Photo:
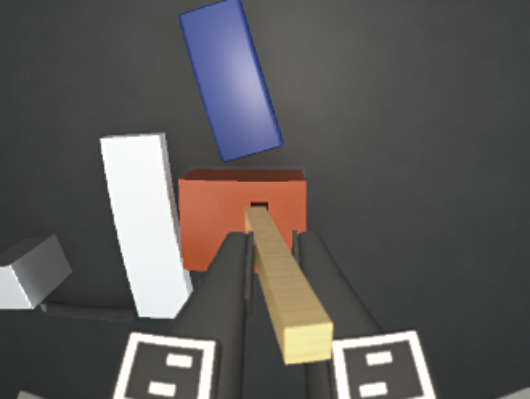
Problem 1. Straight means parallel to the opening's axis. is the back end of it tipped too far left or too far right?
right
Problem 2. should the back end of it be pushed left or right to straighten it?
left
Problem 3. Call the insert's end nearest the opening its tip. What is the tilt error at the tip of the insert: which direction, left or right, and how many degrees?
Left, 8°
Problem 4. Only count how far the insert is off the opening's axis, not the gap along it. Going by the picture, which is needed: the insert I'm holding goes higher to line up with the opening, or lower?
lower
